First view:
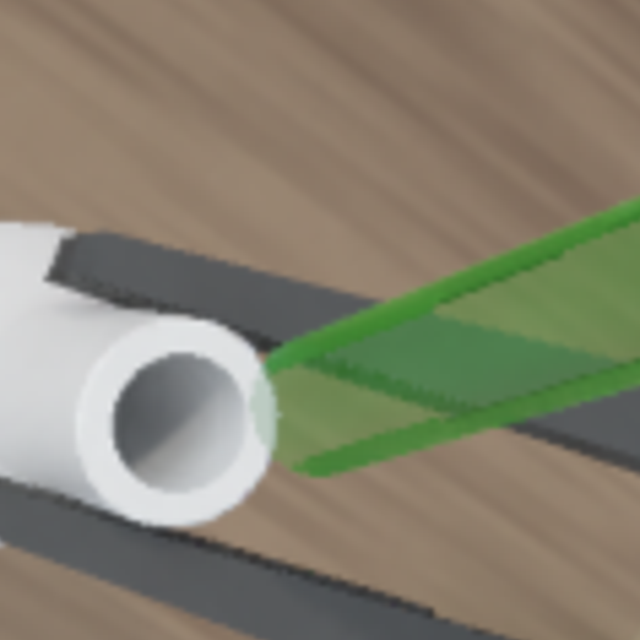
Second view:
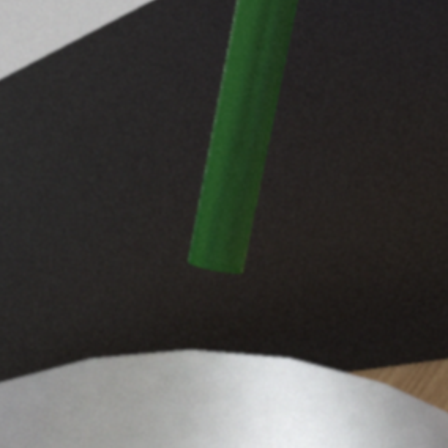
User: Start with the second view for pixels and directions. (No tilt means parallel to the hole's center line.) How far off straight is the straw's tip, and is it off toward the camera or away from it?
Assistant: 4.2°, toward the camera
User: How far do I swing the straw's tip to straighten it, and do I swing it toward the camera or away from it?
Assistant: 4.2°, away from the camera
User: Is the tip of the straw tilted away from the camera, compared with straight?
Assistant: No
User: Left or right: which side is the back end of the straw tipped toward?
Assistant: Right
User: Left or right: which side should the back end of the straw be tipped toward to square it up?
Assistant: Left
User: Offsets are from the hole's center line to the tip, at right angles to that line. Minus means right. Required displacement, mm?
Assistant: 3.8 mm
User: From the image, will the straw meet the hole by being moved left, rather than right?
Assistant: Yes
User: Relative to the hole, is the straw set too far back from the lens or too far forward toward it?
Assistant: Too far forward toward the lens, 1.7 mm.
